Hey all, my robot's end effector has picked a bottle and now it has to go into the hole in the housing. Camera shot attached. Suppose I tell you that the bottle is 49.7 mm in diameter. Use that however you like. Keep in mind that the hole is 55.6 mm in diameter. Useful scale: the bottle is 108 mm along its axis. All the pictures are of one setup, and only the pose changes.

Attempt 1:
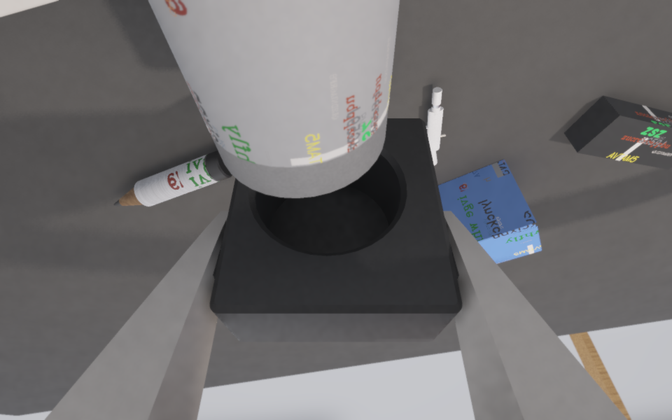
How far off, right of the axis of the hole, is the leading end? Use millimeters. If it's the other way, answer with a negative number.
-7
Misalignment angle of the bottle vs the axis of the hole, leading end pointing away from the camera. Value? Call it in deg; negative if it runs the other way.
0
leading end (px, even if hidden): [303, 135]

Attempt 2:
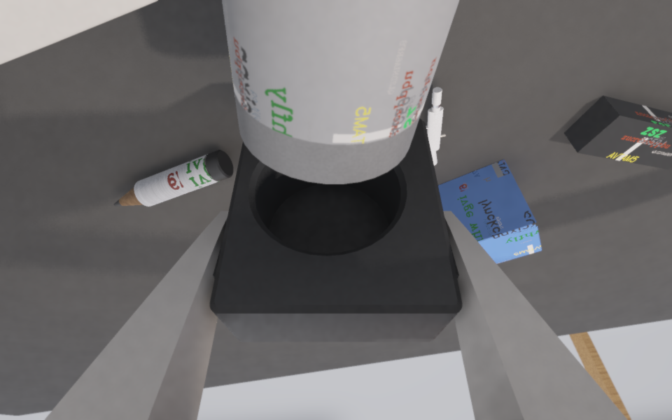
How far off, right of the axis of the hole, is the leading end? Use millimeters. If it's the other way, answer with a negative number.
0
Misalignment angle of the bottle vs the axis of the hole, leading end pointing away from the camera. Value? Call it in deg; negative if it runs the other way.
-6
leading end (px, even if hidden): [326, 128]

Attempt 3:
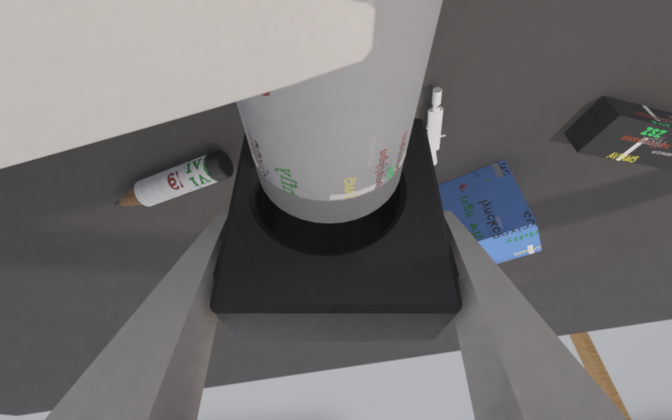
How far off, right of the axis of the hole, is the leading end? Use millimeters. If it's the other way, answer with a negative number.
1
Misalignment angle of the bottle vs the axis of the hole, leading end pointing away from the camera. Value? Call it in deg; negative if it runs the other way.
1
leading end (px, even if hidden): [329, 166]

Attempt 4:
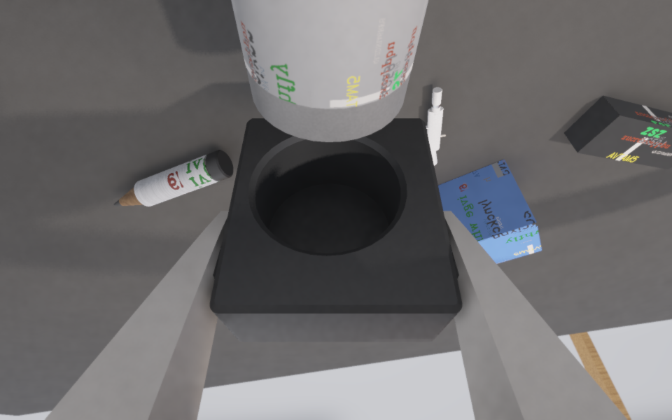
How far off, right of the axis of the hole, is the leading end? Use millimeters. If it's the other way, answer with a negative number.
1
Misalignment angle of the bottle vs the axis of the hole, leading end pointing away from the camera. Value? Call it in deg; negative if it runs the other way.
2
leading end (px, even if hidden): [328, 89]

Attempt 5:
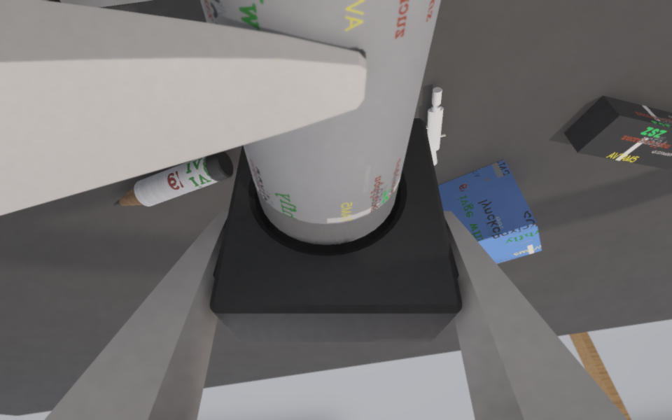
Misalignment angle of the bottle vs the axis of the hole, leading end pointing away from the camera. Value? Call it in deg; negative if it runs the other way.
-1
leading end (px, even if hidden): [327, 188]

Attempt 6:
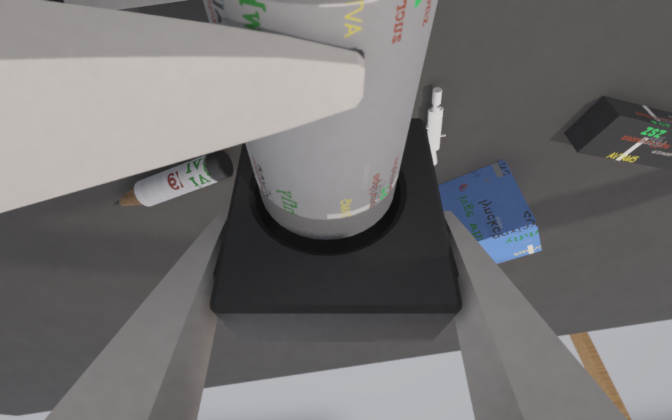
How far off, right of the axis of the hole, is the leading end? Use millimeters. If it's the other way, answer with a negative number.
0
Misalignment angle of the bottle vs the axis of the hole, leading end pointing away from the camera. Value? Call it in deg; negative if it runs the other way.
0
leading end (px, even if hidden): [327, 184]
